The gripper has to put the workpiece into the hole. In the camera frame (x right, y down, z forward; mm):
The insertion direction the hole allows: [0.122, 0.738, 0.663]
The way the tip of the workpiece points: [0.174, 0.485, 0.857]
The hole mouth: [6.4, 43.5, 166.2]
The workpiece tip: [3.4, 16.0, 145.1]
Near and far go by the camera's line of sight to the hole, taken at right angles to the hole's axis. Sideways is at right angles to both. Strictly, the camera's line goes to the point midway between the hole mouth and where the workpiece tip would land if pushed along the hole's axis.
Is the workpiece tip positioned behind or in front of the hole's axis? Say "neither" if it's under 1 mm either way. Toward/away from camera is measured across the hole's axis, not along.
behind

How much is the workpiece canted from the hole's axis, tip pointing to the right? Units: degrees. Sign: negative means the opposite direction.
5.3

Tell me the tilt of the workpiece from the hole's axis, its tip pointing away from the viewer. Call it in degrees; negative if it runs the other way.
17.9

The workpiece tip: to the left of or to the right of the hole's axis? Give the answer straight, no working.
right
